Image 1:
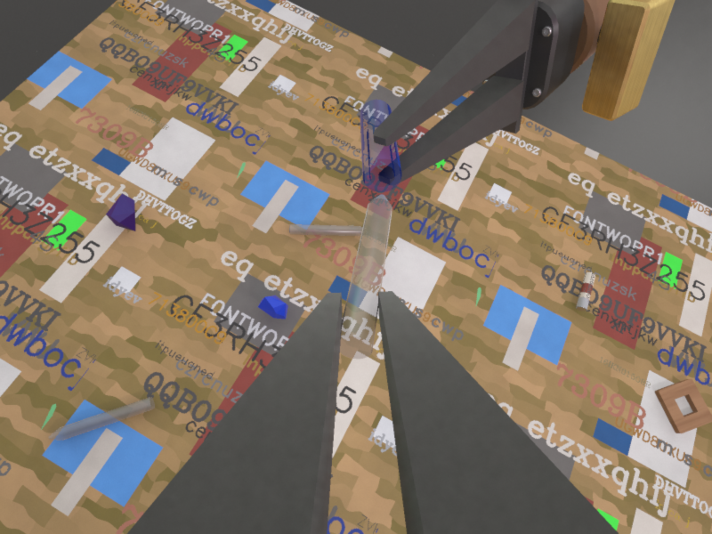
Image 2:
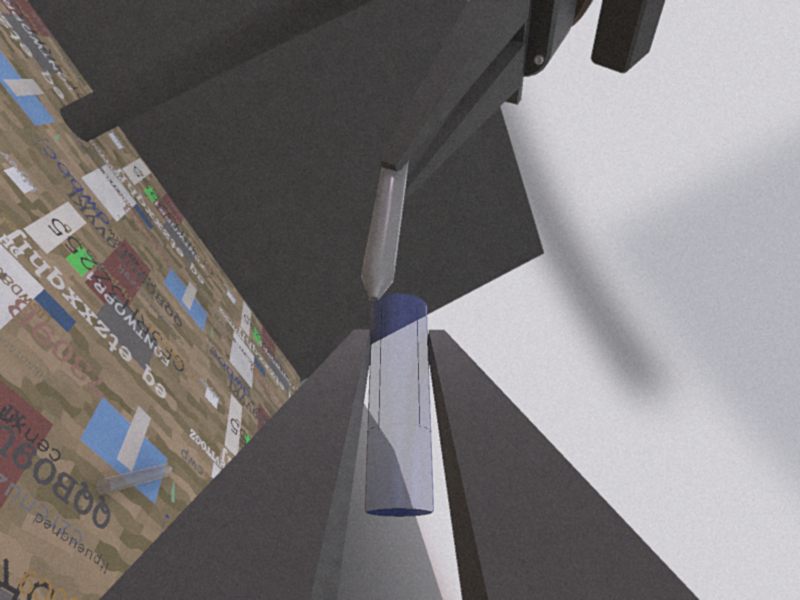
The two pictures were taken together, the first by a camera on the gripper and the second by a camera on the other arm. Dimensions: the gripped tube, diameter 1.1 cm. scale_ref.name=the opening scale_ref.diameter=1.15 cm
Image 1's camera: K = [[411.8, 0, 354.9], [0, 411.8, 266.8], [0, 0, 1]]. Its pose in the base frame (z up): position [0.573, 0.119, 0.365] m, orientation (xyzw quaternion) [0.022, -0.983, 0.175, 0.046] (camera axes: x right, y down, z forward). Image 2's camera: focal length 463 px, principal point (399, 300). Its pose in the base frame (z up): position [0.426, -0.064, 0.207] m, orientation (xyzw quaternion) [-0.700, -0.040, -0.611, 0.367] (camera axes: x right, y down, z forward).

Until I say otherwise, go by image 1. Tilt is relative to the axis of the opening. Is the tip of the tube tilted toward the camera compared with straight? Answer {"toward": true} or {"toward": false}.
{"toward": false}
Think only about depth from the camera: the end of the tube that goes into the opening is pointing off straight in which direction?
Away from the camera
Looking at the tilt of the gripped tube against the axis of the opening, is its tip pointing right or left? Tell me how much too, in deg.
right, 9 degrees
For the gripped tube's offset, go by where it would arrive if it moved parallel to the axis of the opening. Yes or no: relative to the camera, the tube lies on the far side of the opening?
Yes
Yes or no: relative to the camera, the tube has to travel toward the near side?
Yes
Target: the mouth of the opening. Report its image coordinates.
(382, 176)
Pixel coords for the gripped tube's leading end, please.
(381, 196)
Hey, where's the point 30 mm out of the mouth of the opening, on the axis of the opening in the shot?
(386, 218)
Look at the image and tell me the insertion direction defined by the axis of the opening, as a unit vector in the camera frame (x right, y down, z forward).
[-0.01, -0.72, 0.70]
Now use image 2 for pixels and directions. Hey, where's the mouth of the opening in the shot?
(399, 308)
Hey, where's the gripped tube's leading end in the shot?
(373, 299)
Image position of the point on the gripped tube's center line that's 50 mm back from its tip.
(389, 202)
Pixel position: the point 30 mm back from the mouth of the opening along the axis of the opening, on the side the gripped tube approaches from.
(399, 234)
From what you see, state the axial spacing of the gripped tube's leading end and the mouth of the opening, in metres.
0.0042 m
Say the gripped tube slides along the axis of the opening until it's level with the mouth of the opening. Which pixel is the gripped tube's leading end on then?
(373, 310)
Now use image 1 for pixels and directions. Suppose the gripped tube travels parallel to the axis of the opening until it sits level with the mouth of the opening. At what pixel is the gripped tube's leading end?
(381, 191)
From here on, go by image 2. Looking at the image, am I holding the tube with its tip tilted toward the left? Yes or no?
Yes
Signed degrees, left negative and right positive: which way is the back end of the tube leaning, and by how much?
+5°
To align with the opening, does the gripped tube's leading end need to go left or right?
right
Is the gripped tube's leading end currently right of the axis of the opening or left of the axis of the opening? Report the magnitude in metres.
left, 0.0082 m
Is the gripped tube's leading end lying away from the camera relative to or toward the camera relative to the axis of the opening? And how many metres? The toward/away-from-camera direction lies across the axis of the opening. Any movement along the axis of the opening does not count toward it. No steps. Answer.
away, 0.0015 m
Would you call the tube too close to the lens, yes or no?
No
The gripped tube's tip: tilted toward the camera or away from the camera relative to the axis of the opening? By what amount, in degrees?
toward, 8 degrees
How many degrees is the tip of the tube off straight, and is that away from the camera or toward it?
8°, toward the camera
